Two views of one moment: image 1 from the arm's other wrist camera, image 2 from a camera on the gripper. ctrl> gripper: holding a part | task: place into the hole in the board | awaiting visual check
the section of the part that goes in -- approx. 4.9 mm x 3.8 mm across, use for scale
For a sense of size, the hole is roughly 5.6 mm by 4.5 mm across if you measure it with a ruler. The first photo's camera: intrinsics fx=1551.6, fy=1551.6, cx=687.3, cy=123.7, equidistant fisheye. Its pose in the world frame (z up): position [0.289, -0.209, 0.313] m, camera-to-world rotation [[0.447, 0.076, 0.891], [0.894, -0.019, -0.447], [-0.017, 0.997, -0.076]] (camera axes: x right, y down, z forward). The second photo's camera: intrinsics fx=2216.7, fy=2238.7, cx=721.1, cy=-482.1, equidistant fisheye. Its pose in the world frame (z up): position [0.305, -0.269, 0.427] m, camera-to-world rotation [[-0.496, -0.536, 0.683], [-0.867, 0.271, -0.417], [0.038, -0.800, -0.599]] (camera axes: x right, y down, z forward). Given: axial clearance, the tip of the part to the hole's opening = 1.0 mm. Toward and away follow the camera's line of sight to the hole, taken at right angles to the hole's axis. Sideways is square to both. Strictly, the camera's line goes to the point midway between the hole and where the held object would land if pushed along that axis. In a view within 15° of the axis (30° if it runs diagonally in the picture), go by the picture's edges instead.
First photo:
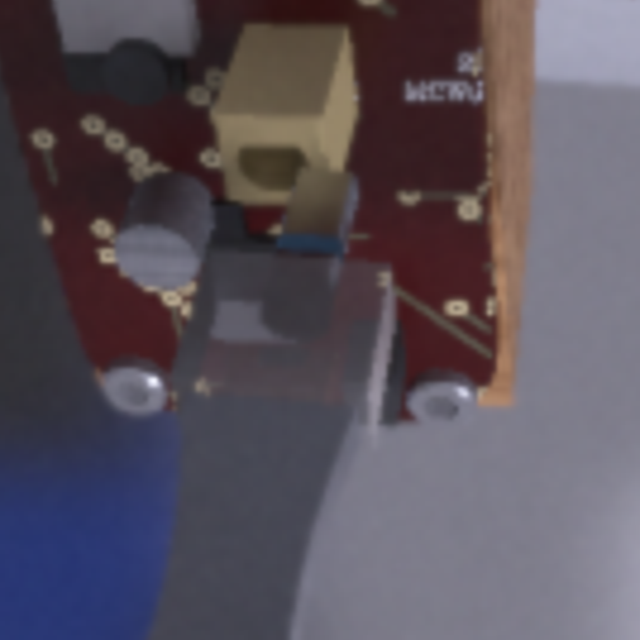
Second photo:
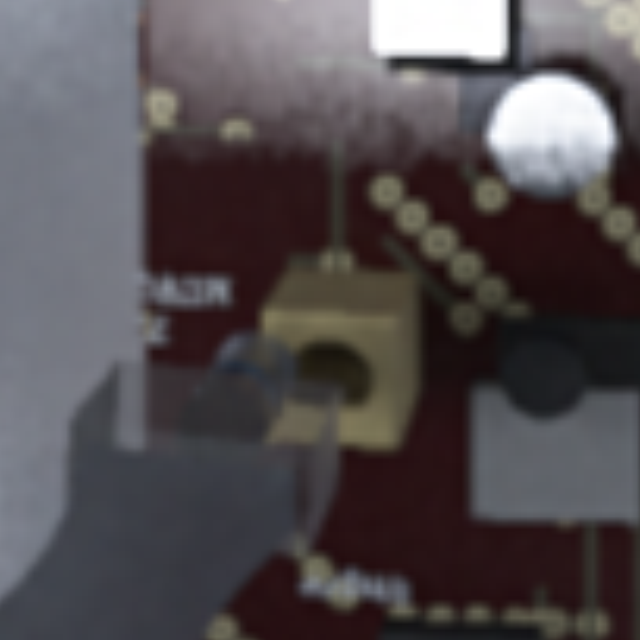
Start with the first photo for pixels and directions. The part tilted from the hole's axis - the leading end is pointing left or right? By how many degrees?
0 degrees
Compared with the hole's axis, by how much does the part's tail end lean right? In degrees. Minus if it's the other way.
0
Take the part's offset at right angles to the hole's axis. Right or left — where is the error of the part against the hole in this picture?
Right
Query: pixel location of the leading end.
(327, 183)
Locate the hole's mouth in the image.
(273, 163)
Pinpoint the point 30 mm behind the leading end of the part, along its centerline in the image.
(253, 503)
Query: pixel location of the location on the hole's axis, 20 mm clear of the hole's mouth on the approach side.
(218, 359)
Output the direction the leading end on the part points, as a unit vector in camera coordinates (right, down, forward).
[-0.02, -0.62, 0.79]
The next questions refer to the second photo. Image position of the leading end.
(259, 368)
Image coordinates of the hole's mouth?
(329, 381)
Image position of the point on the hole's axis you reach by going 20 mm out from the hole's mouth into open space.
(279, 486)
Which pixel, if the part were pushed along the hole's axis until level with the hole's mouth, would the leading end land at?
(261, 364)
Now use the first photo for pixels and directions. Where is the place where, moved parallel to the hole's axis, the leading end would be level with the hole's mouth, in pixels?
(329, 174)
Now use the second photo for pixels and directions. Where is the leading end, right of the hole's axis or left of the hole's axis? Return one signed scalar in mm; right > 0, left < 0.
-4
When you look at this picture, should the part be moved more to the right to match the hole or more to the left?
right
